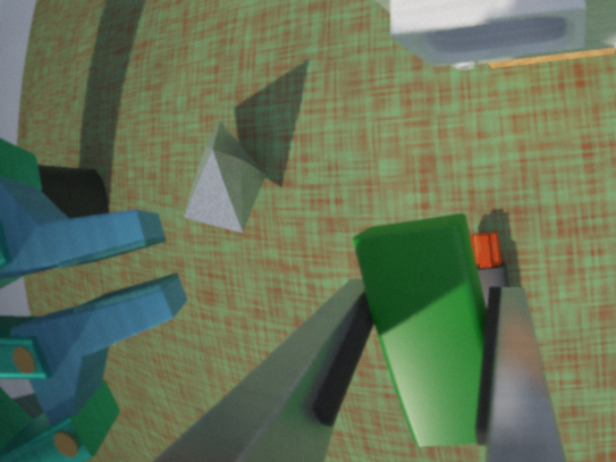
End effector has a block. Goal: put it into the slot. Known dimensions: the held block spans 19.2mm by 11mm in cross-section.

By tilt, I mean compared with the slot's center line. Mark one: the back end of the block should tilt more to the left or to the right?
left
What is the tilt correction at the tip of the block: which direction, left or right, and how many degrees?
Right, 6°
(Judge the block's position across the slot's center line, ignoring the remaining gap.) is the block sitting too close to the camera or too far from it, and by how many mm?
too far from the camera, 3 mm
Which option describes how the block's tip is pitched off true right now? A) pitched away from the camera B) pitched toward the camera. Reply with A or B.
B
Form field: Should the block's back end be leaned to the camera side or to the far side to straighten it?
The back end should be leaned 4° to the camera side.
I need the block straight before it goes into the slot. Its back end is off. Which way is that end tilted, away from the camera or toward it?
Away from the camera.
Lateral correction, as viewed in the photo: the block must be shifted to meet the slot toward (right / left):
Right
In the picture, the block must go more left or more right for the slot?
More right
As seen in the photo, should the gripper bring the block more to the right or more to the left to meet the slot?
It should bring it more to the right.
